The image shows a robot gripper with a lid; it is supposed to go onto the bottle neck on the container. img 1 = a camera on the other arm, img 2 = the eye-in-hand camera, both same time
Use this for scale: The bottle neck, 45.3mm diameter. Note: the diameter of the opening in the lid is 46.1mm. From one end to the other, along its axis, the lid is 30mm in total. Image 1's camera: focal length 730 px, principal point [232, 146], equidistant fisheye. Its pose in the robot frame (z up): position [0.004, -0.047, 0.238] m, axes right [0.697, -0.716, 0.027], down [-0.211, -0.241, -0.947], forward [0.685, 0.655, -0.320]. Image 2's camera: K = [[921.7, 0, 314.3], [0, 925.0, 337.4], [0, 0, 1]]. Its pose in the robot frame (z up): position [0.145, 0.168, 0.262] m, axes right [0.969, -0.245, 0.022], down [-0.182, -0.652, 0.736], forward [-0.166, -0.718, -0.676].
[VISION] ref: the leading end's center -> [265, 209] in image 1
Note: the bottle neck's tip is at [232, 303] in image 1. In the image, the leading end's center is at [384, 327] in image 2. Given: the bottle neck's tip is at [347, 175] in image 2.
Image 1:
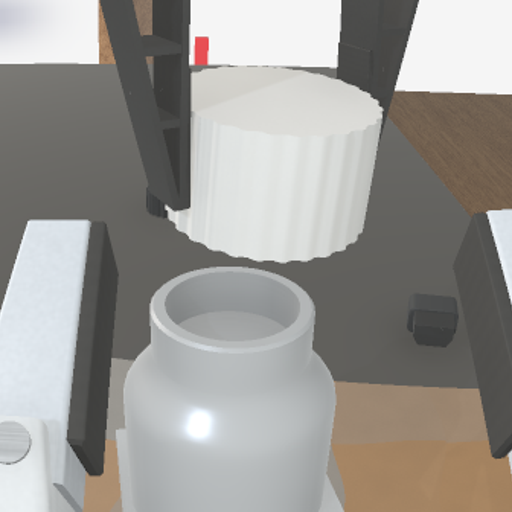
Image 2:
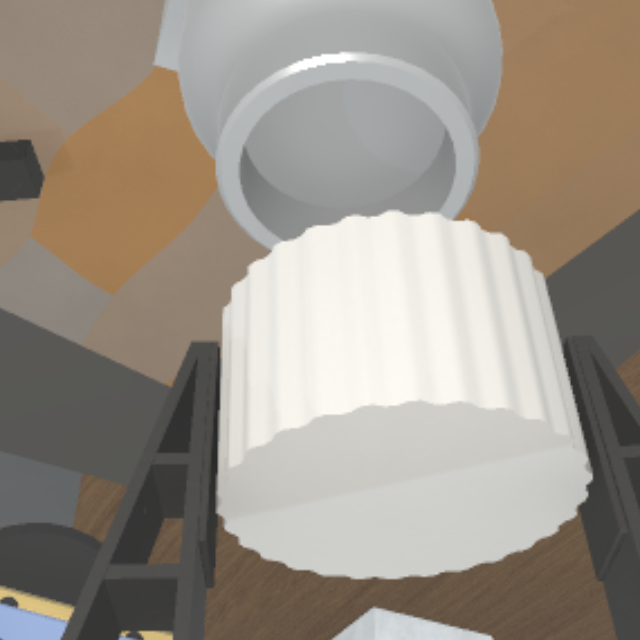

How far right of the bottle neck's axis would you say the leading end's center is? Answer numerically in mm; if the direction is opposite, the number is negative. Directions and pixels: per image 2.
4
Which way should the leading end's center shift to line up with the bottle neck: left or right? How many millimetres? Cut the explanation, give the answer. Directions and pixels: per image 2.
4 mm left
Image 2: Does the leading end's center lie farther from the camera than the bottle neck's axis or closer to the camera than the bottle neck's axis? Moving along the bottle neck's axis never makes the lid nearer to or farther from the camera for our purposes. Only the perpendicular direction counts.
farther
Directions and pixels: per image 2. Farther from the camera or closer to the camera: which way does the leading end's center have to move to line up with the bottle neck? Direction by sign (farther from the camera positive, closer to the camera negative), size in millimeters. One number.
-7
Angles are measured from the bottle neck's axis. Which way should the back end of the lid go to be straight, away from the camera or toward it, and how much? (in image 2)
Toward the camera, 5 degrees.
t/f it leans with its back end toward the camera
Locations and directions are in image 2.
false
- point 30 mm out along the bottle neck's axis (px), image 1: [235, 203]
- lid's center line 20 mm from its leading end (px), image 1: [273, 136]
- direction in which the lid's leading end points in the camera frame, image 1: [-0.08, 0.92, 0.38]
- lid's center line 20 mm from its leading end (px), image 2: [396, 438]
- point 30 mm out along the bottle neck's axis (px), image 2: [356, 299]
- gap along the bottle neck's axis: 30 mm
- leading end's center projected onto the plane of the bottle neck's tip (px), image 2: [372, 204]
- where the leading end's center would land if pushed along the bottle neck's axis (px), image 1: [260, 310]
